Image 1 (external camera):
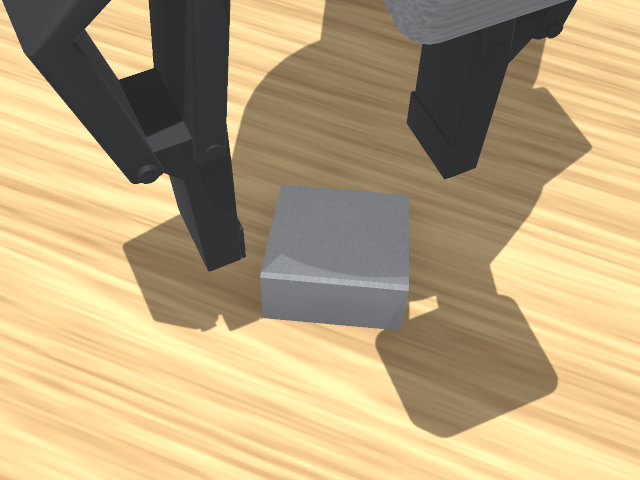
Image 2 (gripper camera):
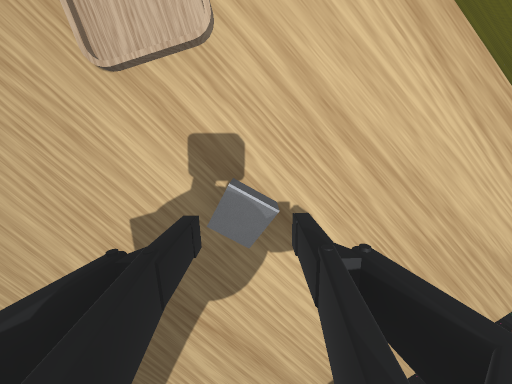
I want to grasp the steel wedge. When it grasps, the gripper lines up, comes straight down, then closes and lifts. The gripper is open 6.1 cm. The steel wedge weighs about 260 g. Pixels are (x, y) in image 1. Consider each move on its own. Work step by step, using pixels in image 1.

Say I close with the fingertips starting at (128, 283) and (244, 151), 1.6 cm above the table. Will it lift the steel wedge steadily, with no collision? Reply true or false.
Way in: clear.
Between the pads: nothing. They close 1.5 cm to the side of it.
Answer: false

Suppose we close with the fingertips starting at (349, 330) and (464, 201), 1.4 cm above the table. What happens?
Way in: clear.
The fingers overlap it by 1.1 cm from their tips.
They meet a corner or a slope.
That's too steep for friction to hold.
Answer: It slips out of the fingers as they lift.
